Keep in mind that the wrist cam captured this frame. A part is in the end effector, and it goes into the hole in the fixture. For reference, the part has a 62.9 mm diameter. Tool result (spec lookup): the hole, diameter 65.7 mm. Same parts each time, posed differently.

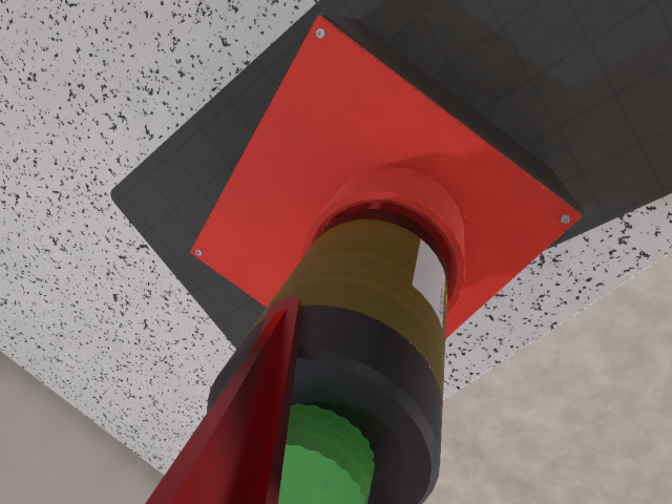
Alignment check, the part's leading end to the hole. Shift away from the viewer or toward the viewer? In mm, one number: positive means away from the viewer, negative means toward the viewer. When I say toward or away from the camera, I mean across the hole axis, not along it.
1
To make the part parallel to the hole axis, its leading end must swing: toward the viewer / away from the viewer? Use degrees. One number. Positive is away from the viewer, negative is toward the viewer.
0.0
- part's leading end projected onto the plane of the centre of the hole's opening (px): (378, 268)
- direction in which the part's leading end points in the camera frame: [0.25, -0.42, 0.87]
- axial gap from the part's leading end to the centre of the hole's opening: 4 mm

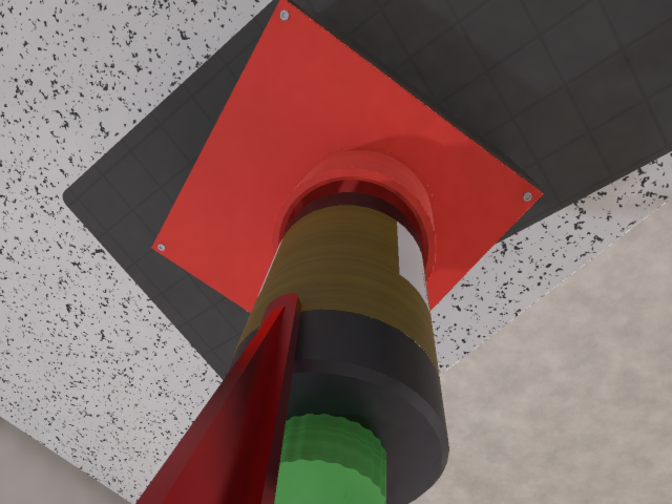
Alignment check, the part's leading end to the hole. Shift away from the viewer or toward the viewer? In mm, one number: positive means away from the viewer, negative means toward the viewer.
0
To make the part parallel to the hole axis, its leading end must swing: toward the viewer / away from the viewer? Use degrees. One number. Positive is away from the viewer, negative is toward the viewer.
6.4
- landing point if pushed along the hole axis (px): (352, 251)
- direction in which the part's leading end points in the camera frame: [0.10, -0.51, 0.85]
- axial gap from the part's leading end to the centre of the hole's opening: 4 mm
